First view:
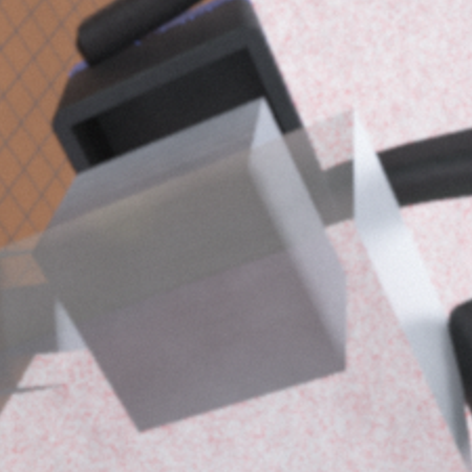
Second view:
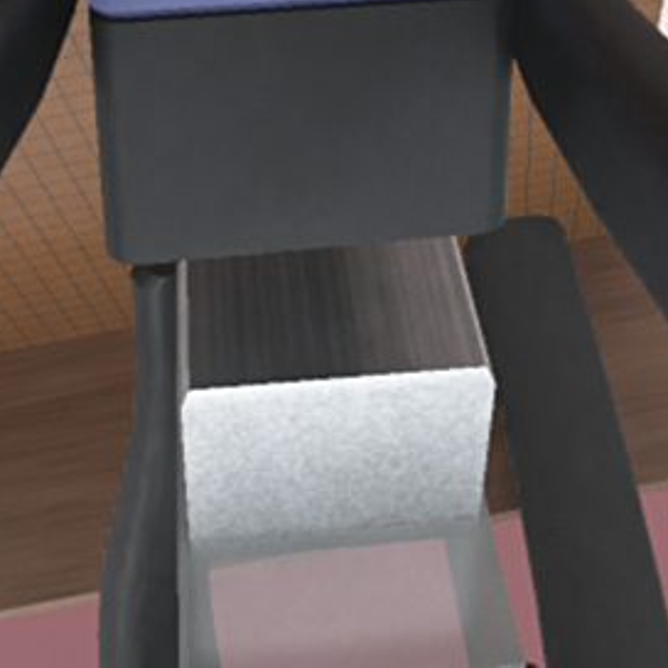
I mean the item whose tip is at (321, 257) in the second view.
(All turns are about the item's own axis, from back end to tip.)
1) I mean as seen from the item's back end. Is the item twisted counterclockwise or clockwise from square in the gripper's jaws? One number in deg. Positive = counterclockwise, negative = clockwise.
27
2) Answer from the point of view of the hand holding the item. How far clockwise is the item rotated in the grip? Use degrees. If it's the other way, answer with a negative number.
-27
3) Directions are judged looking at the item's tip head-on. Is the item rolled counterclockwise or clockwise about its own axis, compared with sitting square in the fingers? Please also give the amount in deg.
Clockwise, 27 degrees
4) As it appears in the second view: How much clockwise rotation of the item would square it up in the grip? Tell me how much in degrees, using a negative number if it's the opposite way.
-27
